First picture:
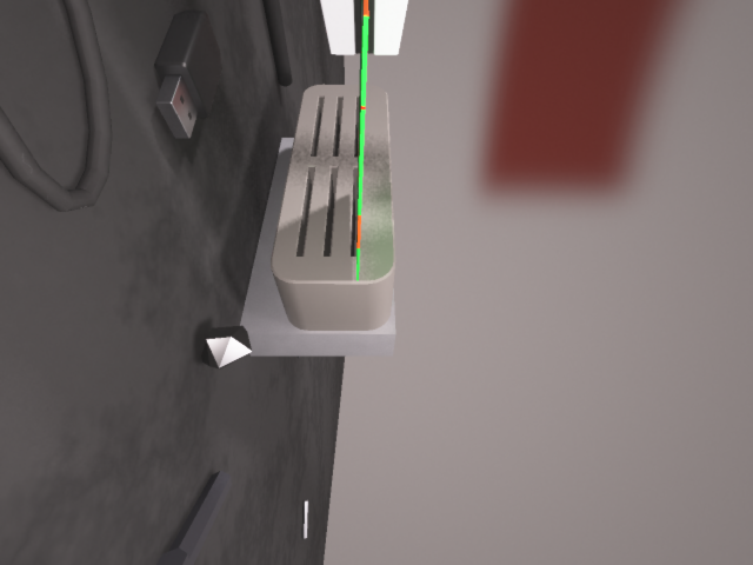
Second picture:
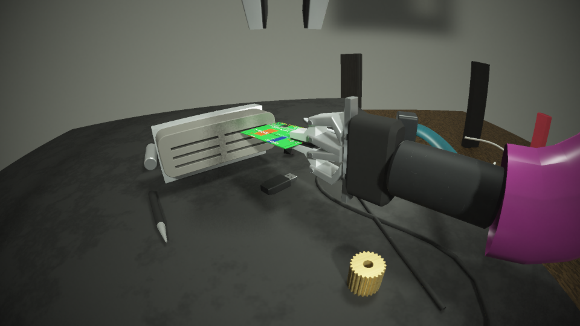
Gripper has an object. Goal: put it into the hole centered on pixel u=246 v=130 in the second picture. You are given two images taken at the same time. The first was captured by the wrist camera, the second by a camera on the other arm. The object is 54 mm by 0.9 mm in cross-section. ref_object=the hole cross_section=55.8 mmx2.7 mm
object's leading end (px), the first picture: [358, 224]
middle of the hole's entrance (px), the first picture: [355, 206]
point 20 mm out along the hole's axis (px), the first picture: [354, 169]
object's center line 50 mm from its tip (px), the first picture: [361, 110]
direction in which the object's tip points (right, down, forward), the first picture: [-0.05, 0.52, 0.85]
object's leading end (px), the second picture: [260, 127]
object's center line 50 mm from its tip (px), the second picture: [285, 134]
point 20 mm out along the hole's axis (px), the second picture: [253, 133]
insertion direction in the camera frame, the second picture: [-0.56, -0.32, 0.76]
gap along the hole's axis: 5.7 mm
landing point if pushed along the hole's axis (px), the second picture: [258, 126]
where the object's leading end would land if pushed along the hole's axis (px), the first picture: [358, 234]
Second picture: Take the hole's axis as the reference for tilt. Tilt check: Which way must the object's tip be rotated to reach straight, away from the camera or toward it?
The tip must be rotated 2° away from the camera.
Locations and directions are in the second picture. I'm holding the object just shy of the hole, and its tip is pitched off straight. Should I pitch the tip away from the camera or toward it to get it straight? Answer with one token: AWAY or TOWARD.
AWAY
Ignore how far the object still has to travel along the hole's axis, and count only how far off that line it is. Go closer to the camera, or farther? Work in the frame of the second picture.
Closer.
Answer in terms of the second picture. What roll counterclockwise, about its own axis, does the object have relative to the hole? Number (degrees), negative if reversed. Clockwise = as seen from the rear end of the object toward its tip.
1
